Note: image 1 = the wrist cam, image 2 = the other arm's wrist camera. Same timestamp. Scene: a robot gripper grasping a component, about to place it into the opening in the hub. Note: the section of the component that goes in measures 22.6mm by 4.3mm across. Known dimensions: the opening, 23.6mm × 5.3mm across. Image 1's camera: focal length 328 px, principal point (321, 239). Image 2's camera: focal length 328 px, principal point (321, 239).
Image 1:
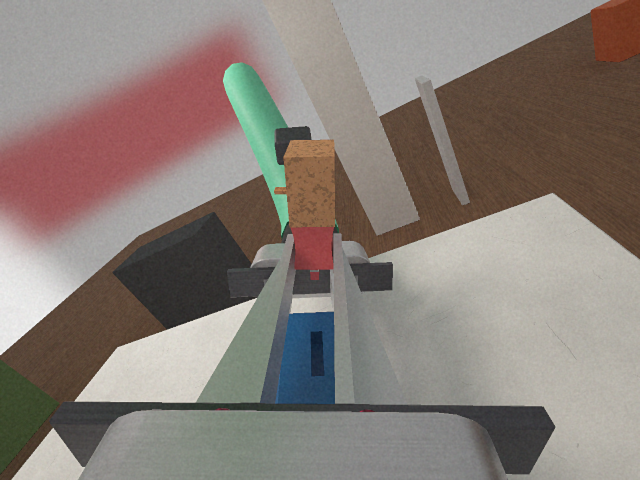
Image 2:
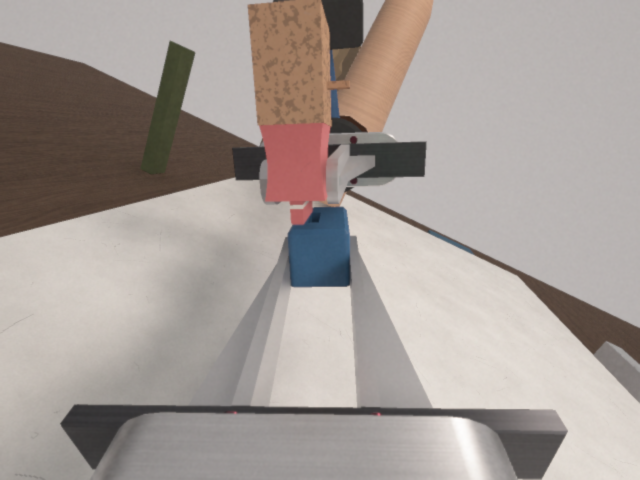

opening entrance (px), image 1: (317, 352)
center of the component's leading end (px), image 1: (315, 267)
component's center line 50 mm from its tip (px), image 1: (312, 178)
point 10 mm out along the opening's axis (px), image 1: (316, 335)
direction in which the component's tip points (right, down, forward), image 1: [0.03, 0.86, 0.51]
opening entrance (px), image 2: (314, 217)
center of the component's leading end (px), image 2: (302, 217)
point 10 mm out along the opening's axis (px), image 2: (314, 198)
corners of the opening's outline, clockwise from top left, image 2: (311, 212), (321, 212), (318, 222), (307, 222)
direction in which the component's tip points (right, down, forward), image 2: [0.03, 0.96, 0.28]
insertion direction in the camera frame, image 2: [0.03, 0.96, 0.28]
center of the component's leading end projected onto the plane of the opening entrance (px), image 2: (304, 244)
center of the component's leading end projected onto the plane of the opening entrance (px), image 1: (316, 283)

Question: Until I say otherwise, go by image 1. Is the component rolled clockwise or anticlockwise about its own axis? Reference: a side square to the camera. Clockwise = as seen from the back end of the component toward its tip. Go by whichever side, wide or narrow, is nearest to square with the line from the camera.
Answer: clockwise

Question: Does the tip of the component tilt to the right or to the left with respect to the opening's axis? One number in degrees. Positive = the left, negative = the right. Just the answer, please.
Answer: 0

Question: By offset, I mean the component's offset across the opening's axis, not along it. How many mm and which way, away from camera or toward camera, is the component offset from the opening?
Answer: 47.1 mm away from the camera.
